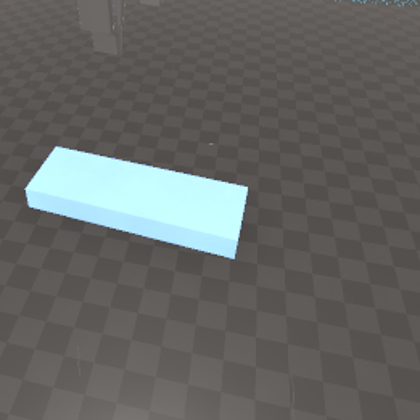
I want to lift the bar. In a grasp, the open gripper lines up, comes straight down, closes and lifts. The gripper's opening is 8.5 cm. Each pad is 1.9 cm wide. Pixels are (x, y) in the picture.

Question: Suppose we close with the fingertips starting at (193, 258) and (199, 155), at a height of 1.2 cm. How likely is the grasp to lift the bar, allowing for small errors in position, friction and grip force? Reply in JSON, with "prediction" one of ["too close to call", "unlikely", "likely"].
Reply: {"prediction": "likely"}
